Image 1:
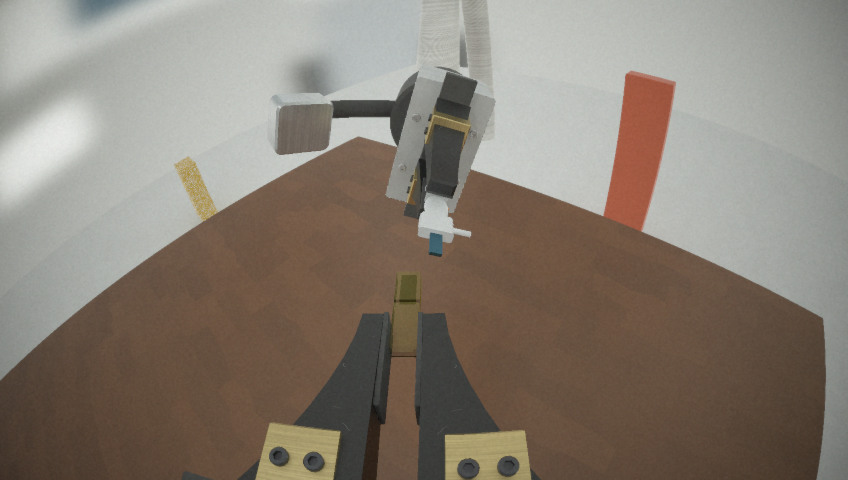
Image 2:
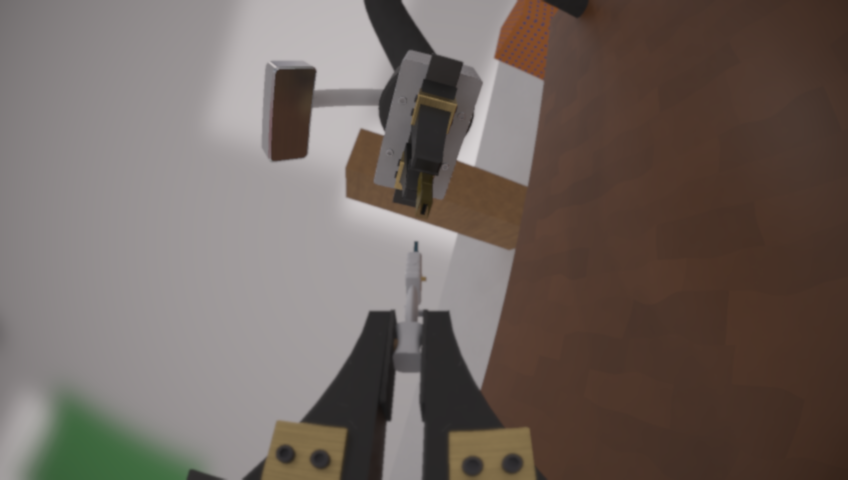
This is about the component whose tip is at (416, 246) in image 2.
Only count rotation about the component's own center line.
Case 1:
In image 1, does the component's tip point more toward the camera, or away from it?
Toward

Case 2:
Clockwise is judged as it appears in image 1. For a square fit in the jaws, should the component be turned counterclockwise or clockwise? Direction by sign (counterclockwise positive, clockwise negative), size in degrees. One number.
-2.0
